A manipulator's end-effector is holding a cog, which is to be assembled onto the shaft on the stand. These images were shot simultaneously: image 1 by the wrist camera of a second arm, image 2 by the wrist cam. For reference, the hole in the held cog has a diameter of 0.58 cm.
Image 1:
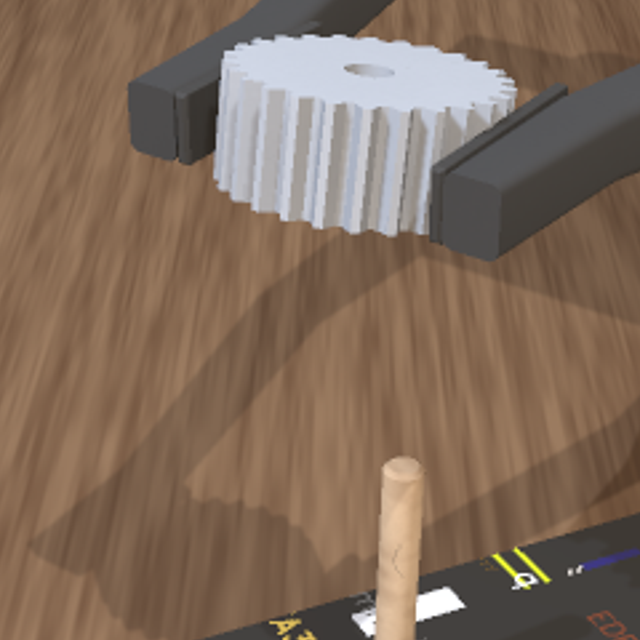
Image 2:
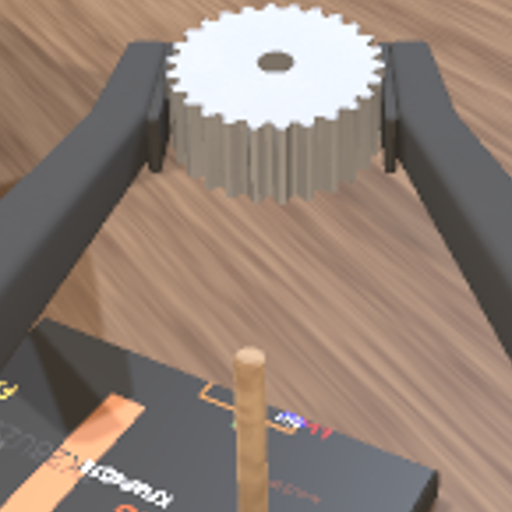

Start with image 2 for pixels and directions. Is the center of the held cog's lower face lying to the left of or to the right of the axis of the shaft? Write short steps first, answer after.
Leading end at (276, 133), shaft at (249, 355)
Gap along the axis ≈ 39.7 mm
Pushed straight on, it lands at (279, 332)
Its miss has a component of 31.4 px right
Scale that way ≈ 5.86 px/mm
Offset = 31.4 / 5.86 = 5.4 mm
=> right
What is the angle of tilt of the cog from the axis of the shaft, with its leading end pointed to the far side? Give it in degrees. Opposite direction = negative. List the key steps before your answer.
If it were straight, the cog would be seen about 59° from end-on
It's seen about 52° from end-on
Its back end leans 59 - 52 = 7° to the near side, so its leading end points to the far side
=> +7
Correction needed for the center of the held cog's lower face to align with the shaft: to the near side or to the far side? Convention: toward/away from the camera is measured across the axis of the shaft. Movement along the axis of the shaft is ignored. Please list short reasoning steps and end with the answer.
Image 2: leading end at (276, 133), shaft at (249, 355)
Image 1: leading end at (357, 186), shaft at (404, 465)
Let g be the gap along the axis, d the offset away from image 2's camera, and s the offset to the right in image 2
s ≈ 5.4 mm
In image 2 it looks 33.7 mm out along the axis: 0.76 g + 0.65 d - 0.01 s = 33.7
In image 1 it looks 32.2 mm out along the axis: 0.84 g - 0.48 d + 0.25 s = 32.2
Solving: g = 39.8 mm, d = 5.4 mm
=> near side
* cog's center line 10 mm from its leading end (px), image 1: (366, 103)
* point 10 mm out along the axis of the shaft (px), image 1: (407, 398)
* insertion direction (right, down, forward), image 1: [-0.02, 0.87, 0.48]
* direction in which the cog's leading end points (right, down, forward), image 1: [-0.09, 0.92, 0.38]
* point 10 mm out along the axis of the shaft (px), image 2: (247, 307)
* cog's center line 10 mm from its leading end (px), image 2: (275, 82)
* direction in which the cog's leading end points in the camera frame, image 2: [-0.01, 0.86, 0.51]
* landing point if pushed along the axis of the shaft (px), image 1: (346, 472)
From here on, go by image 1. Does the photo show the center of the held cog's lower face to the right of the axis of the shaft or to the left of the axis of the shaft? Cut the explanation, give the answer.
left
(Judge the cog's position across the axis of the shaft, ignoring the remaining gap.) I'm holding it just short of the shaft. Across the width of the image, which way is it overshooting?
To the left.
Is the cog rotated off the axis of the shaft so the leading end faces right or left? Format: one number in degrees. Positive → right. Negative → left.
-4
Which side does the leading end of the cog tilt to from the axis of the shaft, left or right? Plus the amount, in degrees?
left, 4°
